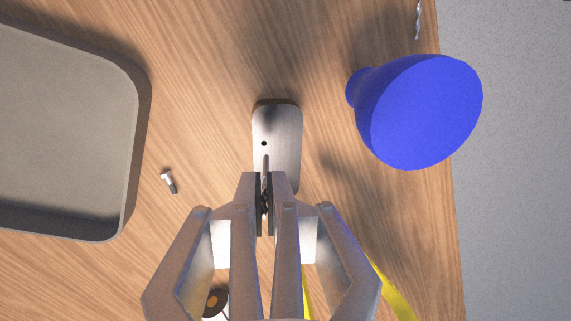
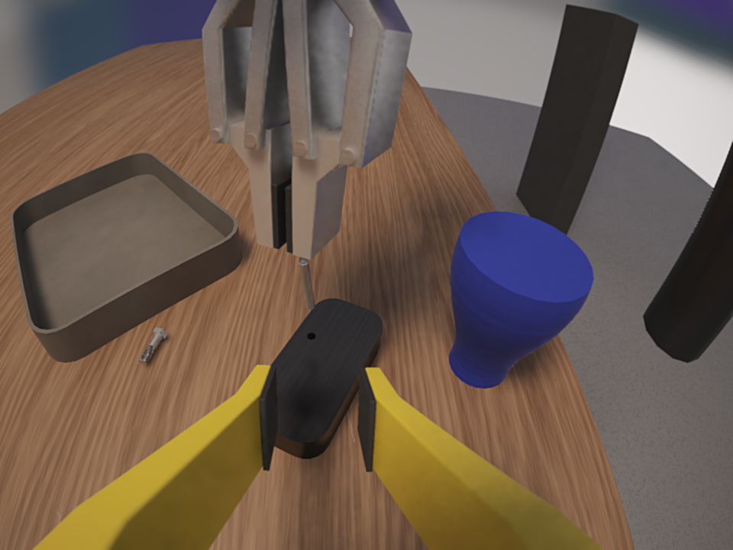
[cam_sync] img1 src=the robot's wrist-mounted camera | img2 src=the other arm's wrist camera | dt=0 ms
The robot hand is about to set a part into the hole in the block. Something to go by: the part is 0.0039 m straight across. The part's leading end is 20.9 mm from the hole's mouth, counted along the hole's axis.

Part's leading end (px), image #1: (266, 156)
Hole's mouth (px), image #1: (263, 143)
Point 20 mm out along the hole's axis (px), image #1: (265, 154)
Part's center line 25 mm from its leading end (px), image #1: (265, 177)
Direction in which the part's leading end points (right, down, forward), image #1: [-0.05, -0.51, 0.86]
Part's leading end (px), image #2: (310, 307)
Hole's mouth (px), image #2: (311, 336)
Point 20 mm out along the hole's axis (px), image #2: (310, 307)
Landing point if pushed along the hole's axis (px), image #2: (311, 337)
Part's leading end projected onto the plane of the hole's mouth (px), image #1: (264, 144)
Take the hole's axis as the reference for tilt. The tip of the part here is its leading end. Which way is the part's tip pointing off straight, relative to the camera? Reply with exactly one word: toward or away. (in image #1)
toward
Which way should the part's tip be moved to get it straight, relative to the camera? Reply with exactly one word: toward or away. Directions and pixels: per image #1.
away
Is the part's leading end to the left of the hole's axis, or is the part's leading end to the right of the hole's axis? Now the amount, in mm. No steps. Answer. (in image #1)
0.4 mm right
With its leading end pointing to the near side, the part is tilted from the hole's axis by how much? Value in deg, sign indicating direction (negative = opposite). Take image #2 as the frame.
-1
